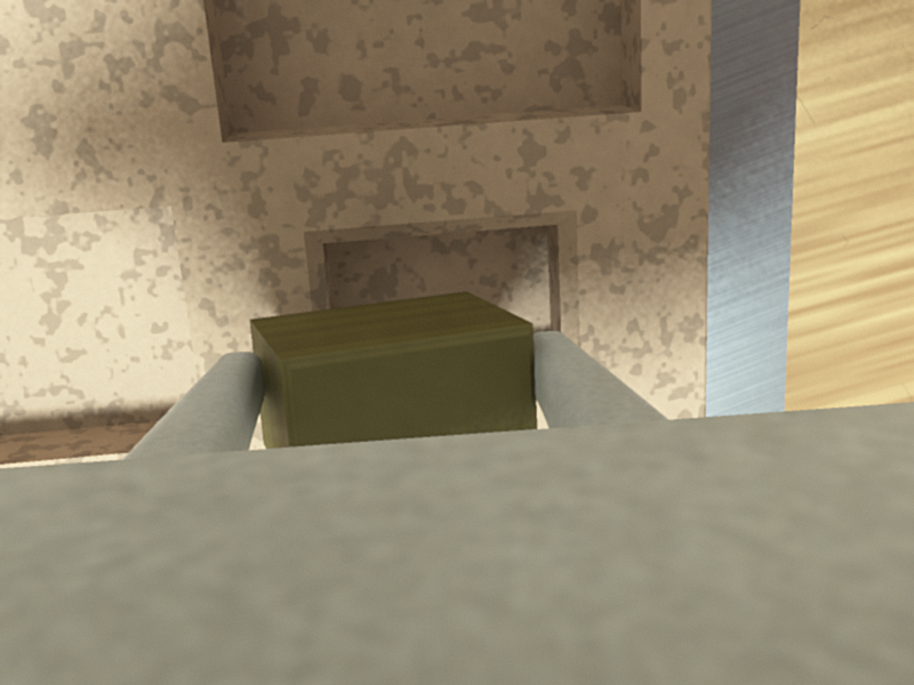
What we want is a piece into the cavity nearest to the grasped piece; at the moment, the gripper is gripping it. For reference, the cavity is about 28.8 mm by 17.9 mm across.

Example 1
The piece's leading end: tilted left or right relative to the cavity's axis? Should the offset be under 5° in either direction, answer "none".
left
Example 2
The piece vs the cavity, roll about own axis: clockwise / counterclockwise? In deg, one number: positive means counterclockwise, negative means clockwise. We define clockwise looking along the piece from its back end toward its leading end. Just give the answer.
-1
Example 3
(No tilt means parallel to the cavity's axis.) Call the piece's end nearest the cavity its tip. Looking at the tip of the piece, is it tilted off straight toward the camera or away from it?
Away
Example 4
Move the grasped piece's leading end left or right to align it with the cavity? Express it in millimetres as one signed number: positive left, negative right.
-10.7
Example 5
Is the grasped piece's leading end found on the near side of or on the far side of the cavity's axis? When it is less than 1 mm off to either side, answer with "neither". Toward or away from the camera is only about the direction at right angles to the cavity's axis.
far side
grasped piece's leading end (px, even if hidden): (365, 364)
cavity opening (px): (447, 308)
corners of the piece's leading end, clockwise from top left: (257, 324), (457, 298), (463, 400), (269, 432)
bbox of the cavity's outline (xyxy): [322, 227, 565, 386]
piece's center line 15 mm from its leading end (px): (400, 397)
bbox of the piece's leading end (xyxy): [257, 298, 463, 432]
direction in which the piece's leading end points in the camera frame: [-0.33, -0.21, 0.92]
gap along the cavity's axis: 7.2 mm
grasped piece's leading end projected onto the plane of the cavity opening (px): (364, 345)
